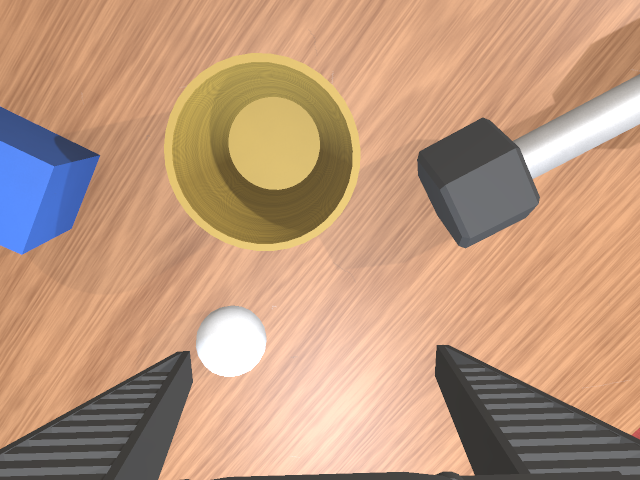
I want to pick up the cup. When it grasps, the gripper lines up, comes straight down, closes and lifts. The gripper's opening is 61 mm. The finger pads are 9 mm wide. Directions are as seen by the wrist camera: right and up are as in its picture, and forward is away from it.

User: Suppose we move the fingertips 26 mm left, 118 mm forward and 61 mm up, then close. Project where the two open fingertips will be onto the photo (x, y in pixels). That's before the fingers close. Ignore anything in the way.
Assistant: [204, 180] and [325, 178]

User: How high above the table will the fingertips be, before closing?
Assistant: 51 mm

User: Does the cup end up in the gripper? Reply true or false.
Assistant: false
